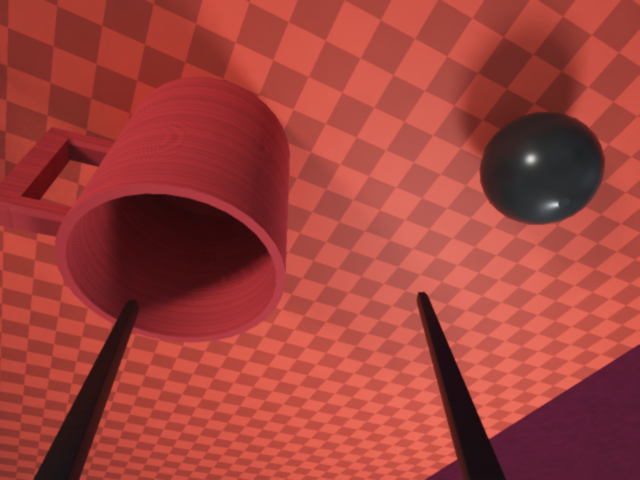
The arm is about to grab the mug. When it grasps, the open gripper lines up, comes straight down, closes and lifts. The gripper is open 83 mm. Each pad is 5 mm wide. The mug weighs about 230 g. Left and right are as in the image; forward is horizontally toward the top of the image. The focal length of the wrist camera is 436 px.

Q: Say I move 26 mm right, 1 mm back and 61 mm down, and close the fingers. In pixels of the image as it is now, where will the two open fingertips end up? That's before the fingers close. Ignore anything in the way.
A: [246, 187] and [451, 182]

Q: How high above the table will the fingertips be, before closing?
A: 57 mm

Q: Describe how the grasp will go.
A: It's held firmly, and lifts cleanly.
